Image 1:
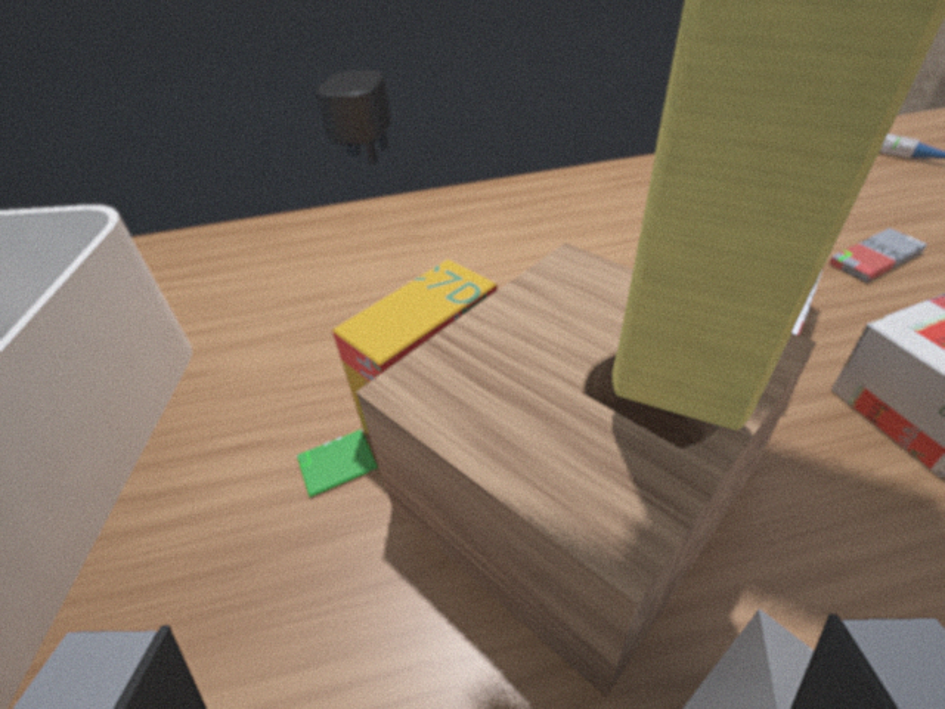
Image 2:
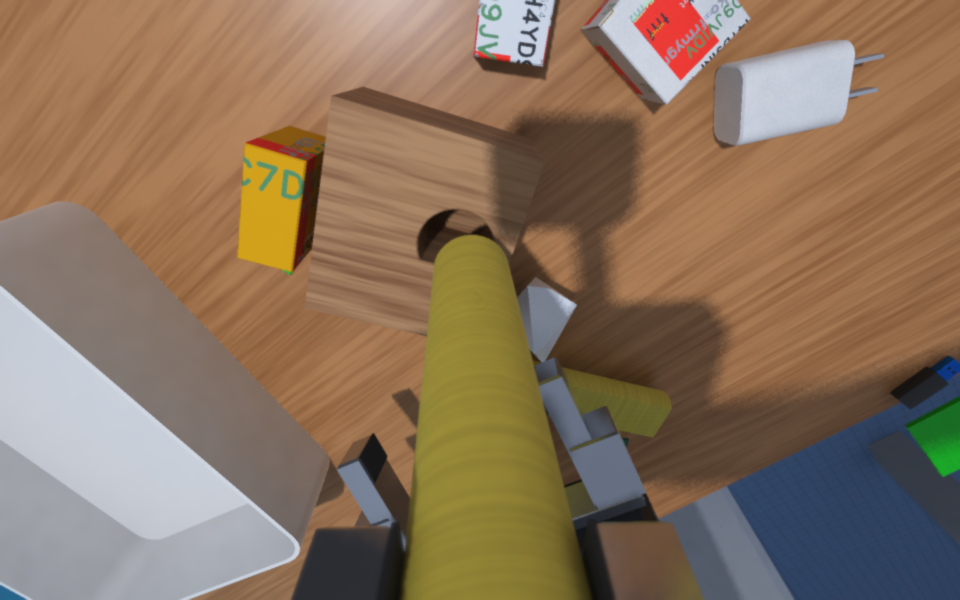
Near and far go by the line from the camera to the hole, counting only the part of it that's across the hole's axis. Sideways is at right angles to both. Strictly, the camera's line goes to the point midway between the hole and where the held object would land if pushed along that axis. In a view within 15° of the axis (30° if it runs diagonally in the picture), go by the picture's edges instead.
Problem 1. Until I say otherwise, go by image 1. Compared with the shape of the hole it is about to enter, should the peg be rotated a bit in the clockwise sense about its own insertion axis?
Yes

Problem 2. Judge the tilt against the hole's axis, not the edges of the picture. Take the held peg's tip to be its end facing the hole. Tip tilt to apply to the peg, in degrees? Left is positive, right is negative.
-2°

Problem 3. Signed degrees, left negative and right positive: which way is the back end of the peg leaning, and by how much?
+2°

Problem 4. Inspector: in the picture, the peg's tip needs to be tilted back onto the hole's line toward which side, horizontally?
Right

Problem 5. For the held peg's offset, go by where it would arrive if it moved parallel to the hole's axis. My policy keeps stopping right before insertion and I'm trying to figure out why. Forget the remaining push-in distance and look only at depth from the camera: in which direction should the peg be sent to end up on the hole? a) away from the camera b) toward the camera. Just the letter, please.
a

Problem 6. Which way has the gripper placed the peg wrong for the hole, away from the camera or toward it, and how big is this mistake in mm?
Toward the camera, 5.3 mm.

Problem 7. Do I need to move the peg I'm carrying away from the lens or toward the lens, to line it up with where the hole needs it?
I need to move it away from the lens.

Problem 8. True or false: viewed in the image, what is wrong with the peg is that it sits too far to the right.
True

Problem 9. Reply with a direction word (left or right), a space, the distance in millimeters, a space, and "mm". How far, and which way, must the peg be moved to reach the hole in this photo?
left 5.7 mm

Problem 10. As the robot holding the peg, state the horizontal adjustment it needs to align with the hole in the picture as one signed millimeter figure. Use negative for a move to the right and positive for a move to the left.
+5.7 mm
